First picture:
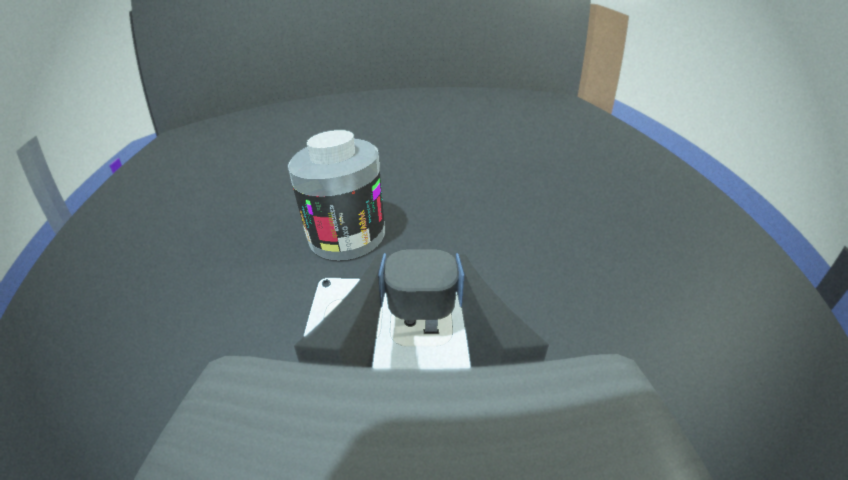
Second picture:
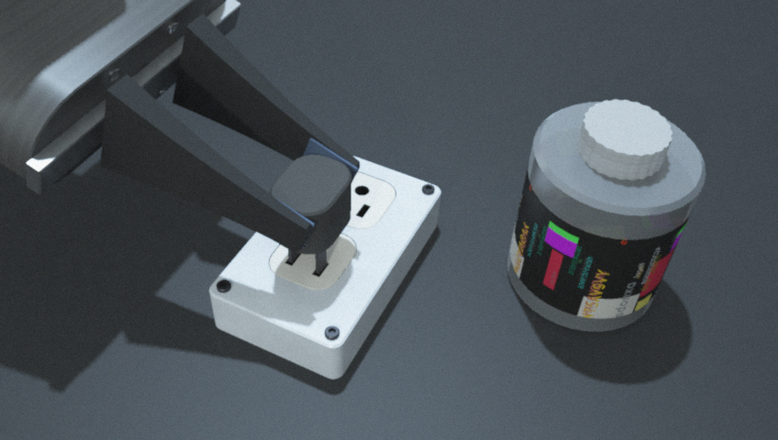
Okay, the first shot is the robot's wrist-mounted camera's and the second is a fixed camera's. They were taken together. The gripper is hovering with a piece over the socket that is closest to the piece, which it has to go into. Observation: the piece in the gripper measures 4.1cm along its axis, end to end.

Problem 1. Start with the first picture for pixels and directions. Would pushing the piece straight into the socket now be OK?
Yes. It's lined up and straight, so push it straight in.
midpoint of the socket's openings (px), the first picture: [421, 321]
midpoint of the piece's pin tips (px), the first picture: [421, 320]
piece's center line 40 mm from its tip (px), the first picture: [421, 268]
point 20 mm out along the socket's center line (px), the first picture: [421, 298]
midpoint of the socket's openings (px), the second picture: [313, 255]
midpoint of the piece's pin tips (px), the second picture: [314, 255]
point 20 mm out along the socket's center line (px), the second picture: [311, 221]
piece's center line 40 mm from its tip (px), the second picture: [310, 184]
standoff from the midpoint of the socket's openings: 0.2 mm
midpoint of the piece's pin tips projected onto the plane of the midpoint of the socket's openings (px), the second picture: [314, 255]
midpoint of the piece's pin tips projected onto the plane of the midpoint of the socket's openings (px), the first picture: [421, 321]
